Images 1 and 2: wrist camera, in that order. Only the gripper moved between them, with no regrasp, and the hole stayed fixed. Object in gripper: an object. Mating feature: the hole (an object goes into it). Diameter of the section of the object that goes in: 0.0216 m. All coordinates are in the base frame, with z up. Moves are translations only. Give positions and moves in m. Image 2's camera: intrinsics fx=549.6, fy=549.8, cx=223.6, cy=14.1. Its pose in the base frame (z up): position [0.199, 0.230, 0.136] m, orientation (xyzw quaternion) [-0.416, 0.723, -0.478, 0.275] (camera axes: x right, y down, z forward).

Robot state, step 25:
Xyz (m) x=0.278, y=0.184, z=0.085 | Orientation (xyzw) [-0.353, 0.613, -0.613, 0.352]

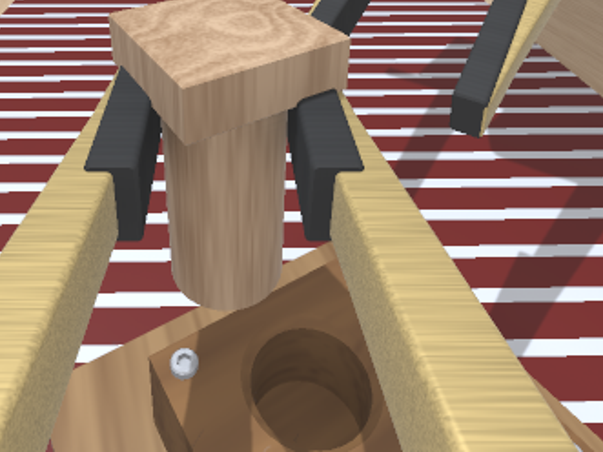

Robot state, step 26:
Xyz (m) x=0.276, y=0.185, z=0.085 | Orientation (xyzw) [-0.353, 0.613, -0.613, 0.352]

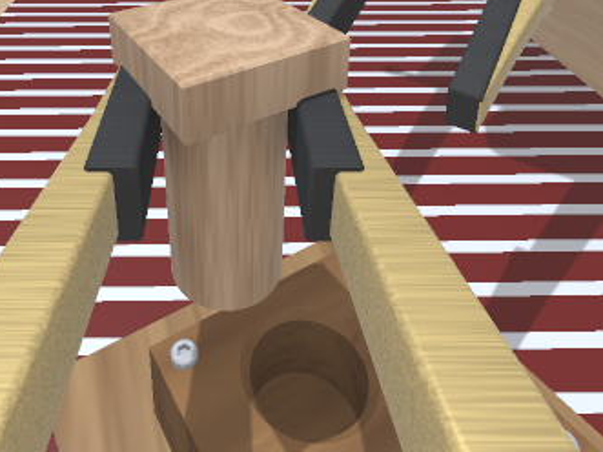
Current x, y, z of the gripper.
x=0.276, y=0.185, z=0.085

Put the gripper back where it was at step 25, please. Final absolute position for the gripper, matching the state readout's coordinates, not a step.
x=0.278, y=0.184, z=0.085
